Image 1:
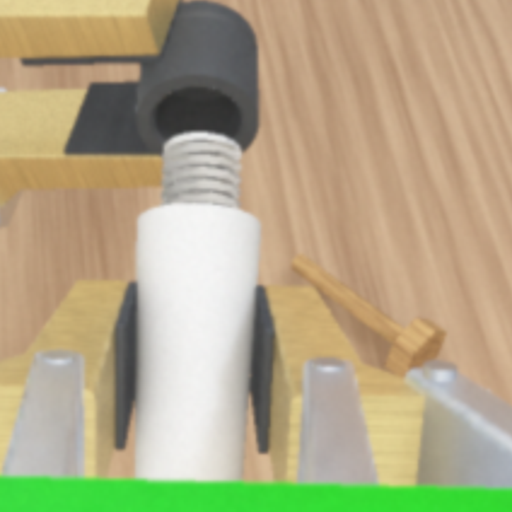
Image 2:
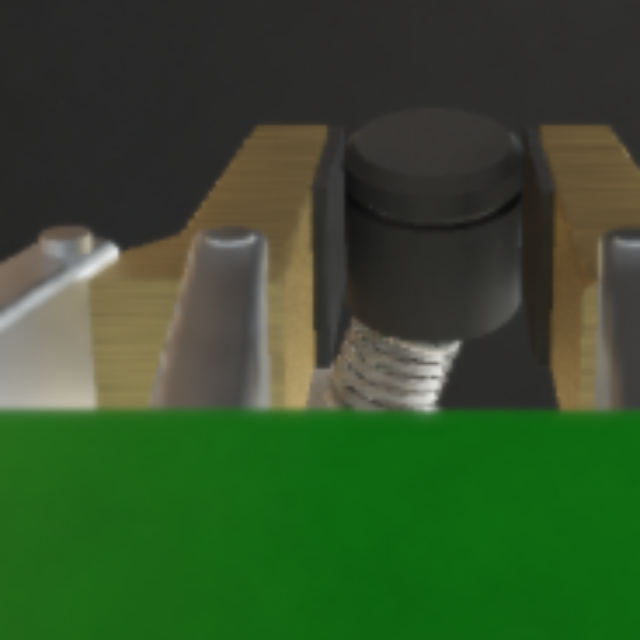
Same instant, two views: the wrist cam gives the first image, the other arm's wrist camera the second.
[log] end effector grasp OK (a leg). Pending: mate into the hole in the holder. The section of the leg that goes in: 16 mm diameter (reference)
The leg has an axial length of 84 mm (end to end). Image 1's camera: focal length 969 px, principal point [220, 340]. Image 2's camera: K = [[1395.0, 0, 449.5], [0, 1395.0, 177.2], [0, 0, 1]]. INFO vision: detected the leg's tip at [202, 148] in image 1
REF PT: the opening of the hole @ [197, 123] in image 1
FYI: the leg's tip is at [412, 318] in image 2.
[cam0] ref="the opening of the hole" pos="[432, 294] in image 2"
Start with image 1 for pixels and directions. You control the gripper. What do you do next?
Tilt the leg's rear end 21.5 degrees nearer to the camera, pivoting on its tip. Move the leg 0.11 cm to the left and 0.28 cm nearer to the camera. Then slide it straight in.

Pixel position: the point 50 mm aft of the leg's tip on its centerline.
[192, 398]

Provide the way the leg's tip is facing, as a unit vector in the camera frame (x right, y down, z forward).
[0.03, -0.98, 0.22]

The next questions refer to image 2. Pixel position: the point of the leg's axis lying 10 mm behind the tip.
[387, 376]

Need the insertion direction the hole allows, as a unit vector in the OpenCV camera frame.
[0.01, -0.89, -0.46]

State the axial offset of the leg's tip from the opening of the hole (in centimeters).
0.42 cm

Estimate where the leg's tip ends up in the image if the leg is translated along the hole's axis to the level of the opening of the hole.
[411, 293]

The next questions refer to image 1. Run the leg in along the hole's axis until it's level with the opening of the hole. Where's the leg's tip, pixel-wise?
[202, 133]

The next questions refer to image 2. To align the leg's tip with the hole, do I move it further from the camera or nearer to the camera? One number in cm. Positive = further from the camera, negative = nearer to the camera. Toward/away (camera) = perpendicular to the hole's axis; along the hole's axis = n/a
-0.04
